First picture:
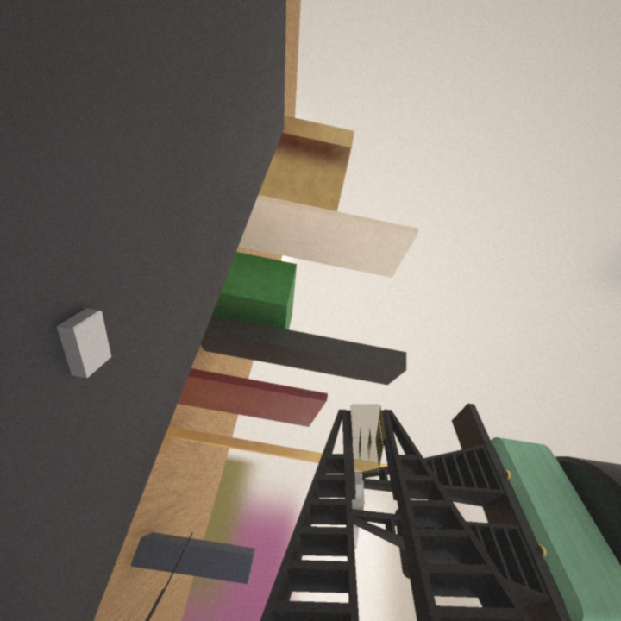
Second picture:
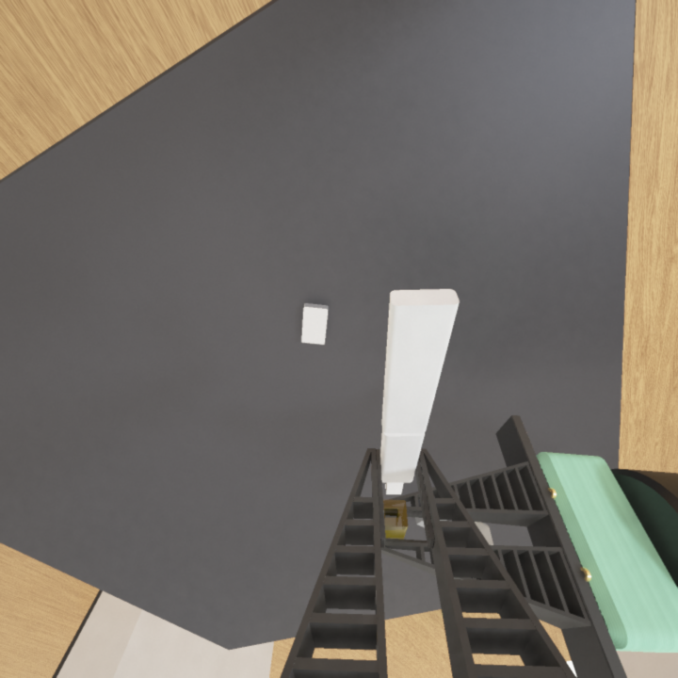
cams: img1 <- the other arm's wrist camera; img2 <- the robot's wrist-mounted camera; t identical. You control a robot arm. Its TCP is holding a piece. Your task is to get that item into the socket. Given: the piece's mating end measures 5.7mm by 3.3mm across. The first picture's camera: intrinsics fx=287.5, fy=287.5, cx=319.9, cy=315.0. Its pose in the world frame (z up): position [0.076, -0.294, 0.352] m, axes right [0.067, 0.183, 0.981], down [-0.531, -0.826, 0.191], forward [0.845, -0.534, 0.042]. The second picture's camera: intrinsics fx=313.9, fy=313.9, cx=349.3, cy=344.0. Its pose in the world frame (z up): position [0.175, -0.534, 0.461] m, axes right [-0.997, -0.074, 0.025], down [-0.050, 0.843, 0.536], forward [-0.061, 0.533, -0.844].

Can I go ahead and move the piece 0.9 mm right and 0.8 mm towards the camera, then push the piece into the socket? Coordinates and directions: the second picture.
Yes. It's already straight, so go ahead.
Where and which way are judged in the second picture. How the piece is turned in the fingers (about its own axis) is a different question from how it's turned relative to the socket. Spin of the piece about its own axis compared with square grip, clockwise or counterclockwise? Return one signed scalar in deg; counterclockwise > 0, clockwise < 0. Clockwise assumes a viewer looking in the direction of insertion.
+1
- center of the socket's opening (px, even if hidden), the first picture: (363, 454)
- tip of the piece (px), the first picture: (358, 477)
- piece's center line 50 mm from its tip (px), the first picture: (355, 515)
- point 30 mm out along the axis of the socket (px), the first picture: (360, 485)
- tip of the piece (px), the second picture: (393, 490)
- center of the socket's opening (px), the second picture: (391, 512)
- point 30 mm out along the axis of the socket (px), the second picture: (396, 486)
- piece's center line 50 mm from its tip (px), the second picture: (404, 421)
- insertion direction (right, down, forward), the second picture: [0.04, 0.71, 0.71]
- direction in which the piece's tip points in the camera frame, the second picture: [0.04, 0.71, 0.71]
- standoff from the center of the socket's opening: 23.5 mm
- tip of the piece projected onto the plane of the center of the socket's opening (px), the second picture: (390, 510)
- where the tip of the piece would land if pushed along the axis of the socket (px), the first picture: (361, 453)
